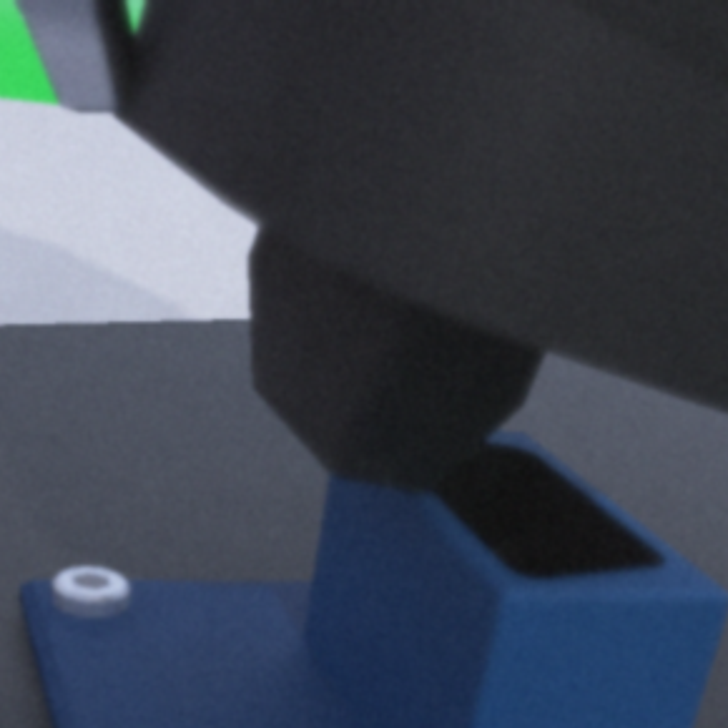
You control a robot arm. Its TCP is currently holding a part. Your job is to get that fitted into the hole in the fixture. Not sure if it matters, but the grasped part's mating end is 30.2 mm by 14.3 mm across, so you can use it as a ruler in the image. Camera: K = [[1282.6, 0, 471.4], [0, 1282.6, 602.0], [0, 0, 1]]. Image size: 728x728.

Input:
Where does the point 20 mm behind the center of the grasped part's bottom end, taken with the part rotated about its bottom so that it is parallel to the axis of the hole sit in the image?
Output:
(382, 182)

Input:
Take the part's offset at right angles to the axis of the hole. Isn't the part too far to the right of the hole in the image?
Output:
No

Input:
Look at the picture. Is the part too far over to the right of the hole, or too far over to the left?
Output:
left

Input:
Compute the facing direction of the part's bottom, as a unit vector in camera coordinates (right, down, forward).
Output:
[-0.38, 0.87, 0.31]

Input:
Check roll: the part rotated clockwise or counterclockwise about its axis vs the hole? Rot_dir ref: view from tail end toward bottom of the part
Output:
counterclockwise

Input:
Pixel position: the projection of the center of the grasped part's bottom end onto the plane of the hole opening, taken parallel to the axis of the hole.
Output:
(338, 456)

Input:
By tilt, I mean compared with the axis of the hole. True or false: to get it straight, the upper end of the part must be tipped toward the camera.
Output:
True

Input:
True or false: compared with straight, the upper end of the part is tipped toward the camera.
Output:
False

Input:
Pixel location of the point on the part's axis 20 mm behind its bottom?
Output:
(435, 196)

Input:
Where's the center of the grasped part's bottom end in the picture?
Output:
(341, 440)

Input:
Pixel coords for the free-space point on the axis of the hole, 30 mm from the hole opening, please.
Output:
(606, 99)

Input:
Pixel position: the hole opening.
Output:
(517, 497)

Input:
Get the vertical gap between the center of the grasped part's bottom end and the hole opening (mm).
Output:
1.3

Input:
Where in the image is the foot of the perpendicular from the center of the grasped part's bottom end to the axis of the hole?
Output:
(520, 482)

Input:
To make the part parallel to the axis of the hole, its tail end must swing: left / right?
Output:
left
